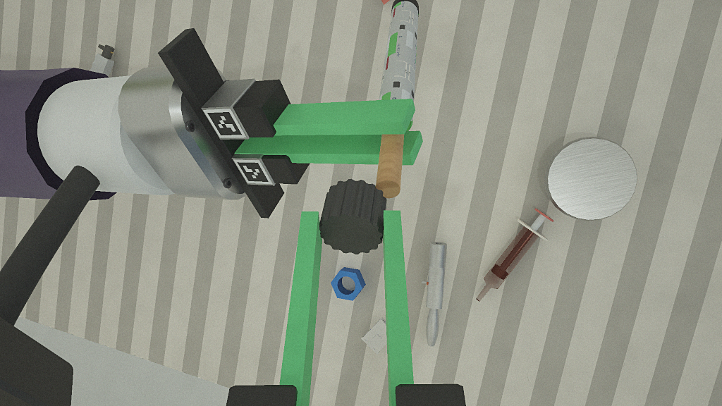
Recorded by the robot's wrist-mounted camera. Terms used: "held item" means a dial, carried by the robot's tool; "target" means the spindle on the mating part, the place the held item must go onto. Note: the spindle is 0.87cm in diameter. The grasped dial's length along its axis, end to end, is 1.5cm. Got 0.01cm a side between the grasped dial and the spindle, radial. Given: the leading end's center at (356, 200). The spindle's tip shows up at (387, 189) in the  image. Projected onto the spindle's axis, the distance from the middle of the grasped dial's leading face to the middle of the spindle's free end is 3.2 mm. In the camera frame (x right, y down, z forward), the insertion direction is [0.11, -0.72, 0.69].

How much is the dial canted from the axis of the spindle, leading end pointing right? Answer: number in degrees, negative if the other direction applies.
1
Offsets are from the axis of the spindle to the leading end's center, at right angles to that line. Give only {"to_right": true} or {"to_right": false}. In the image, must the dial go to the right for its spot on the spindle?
{"to_right": true}
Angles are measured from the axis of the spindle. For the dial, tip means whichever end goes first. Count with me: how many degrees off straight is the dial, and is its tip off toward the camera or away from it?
3 degrees, toward the camera.
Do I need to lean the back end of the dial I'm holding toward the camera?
Yes.
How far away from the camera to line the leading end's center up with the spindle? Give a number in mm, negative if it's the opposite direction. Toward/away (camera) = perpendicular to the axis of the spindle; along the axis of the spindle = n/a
-4.1
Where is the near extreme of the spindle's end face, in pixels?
(389, 180)
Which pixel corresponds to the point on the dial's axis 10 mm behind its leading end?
(352, 222)
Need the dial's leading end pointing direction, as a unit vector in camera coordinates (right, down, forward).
[0.13, -0.74, 0.66]
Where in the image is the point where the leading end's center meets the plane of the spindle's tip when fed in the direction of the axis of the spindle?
(357, 193)
